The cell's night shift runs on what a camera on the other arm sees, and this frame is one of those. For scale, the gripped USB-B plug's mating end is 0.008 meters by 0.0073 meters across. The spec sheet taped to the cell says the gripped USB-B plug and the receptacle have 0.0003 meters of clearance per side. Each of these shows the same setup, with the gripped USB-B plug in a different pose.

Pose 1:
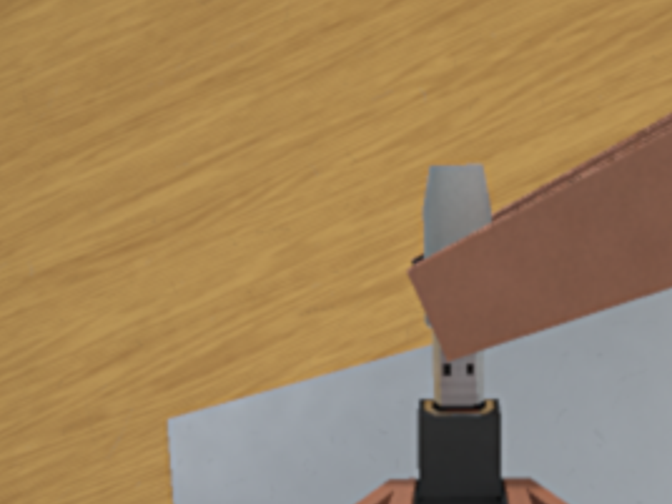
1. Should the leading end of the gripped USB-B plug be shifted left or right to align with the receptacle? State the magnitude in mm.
0.0 mm
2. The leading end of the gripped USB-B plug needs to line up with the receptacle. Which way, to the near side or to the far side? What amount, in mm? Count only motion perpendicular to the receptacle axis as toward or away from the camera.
0.0 mm
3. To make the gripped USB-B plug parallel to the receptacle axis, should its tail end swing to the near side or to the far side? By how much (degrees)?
0.0°
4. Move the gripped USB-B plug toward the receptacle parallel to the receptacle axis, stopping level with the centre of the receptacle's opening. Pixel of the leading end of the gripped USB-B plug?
(459, 407)

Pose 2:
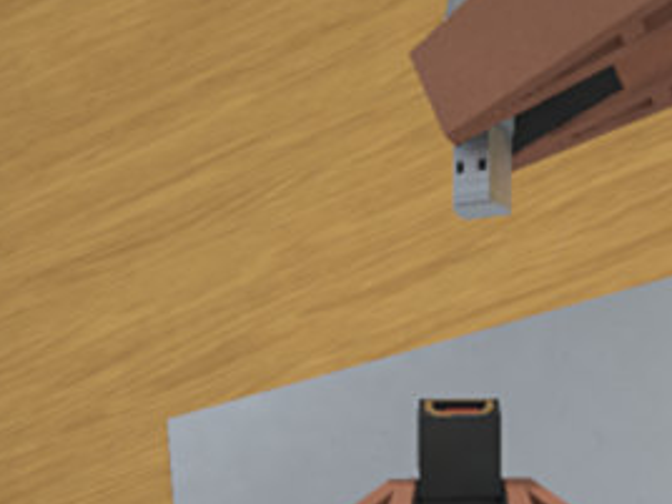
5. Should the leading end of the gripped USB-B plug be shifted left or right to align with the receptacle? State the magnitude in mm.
Left, 3.4 mm
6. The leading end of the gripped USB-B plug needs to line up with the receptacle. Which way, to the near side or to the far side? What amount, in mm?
Near side, 2.6 mm
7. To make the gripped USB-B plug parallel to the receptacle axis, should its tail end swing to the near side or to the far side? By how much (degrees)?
Near side, 20.0°
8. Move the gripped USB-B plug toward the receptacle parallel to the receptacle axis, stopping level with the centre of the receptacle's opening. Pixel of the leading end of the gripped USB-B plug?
(480, 403)
